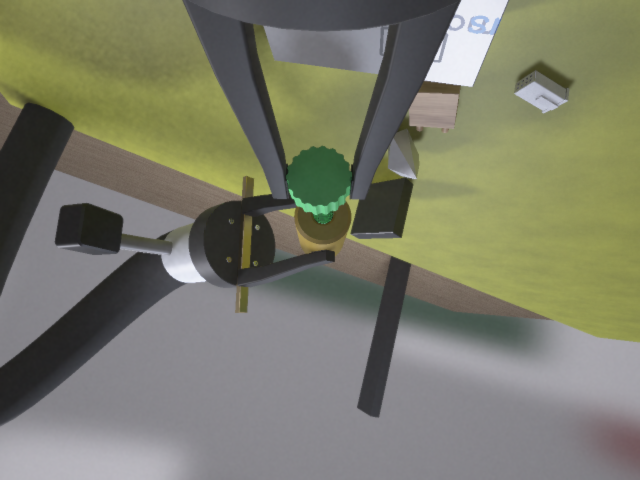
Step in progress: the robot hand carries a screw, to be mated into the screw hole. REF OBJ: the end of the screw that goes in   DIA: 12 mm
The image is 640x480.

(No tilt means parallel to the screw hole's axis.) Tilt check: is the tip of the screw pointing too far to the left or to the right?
right

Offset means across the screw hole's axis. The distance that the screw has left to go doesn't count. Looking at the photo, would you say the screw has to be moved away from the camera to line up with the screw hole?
Yes

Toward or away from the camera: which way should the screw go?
Away from the camera
